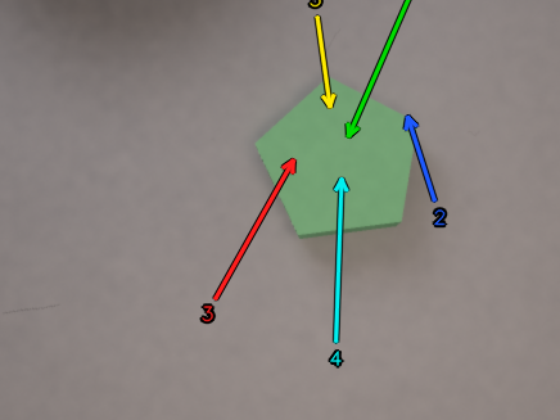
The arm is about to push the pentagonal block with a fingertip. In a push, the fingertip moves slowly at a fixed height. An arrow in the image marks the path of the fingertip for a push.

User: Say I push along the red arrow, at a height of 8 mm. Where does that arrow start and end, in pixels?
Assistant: From (215, 298) to (293, 160)

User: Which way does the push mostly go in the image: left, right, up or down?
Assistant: up

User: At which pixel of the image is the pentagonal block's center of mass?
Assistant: (339, 163)

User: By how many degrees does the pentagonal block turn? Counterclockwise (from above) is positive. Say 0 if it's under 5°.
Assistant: -25
